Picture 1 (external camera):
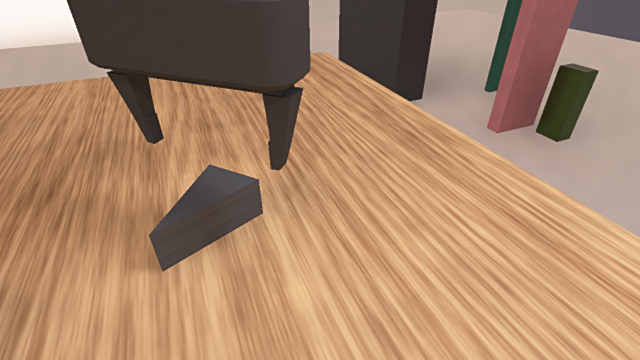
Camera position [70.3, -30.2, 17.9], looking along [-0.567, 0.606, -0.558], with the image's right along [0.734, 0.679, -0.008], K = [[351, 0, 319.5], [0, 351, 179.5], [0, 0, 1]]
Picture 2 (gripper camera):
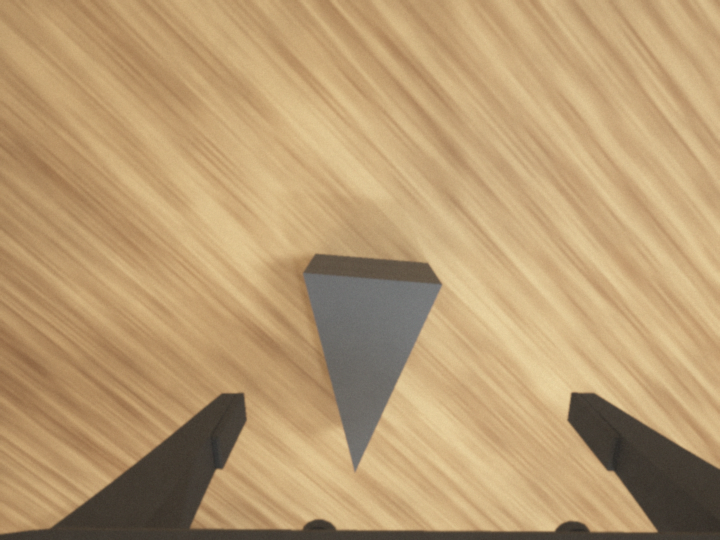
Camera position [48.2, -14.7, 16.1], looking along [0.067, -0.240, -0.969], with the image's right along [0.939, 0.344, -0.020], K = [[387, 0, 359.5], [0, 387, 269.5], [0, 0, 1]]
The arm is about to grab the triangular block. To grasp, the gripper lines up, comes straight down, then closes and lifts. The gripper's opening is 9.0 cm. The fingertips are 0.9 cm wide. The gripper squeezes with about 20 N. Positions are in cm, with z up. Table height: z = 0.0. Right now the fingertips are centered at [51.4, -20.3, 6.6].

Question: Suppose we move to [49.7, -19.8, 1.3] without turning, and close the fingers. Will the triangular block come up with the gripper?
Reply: Yes.
